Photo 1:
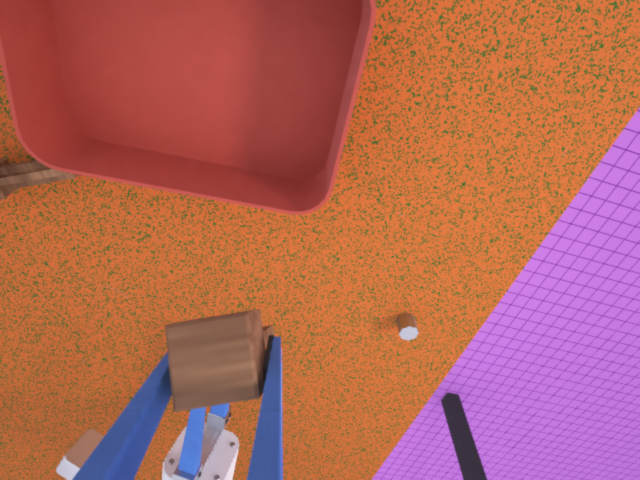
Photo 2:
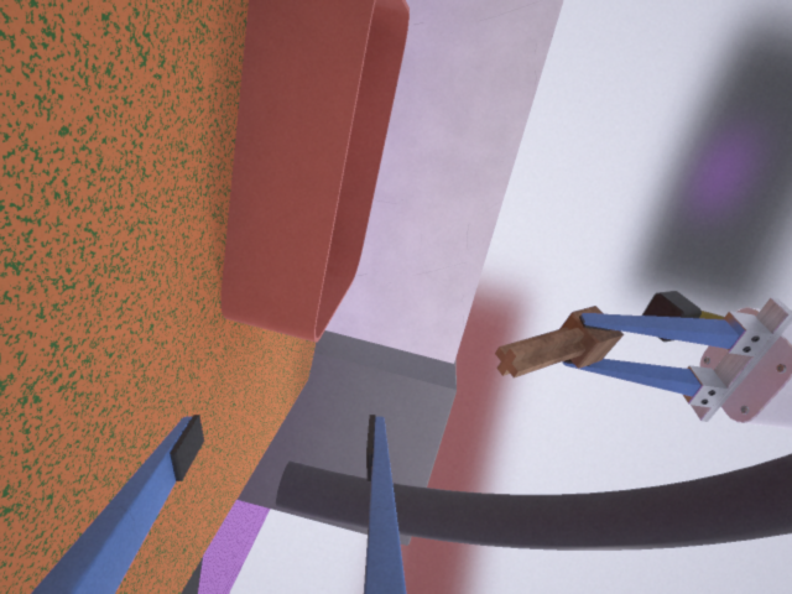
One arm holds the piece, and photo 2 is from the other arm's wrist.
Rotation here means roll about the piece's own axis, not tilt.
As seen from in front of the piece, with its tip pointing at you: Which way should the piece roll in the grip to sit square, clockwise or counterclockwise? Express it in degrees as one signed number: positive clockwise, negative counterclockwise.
-8.9
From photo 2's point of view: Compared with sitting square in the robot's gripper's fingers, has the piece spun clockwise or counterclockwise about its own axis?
clockwise
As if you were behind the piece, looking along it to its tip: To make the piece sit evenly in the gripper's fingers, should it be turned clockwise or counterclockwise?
clockwise
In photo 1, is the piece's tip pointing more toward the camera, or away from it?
away
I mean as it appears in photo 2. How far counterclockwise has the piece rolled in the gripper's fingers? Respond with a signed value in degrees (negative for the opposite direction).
-8.9
